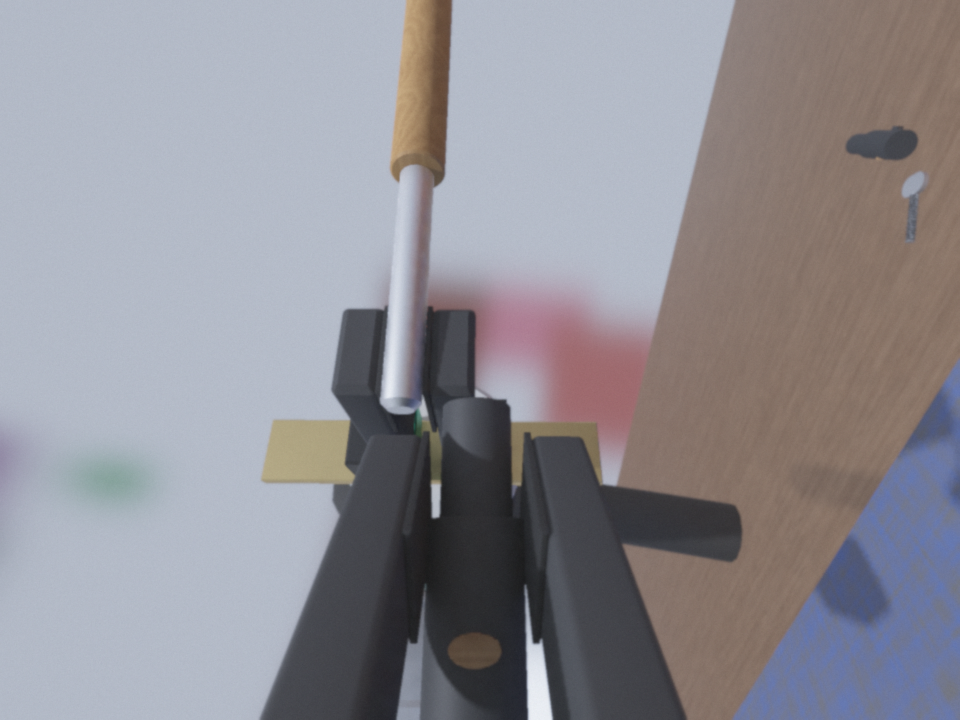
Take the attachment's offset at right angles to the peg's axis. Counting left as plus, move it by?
16.2 mm
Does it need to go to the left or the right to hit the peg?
left
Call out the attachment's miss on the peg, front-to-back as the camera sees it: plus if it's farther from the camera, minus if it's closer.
-4.7 mm
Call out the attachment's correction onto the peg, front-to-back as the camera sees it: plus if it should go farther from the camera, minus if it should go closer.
+4.7 mm
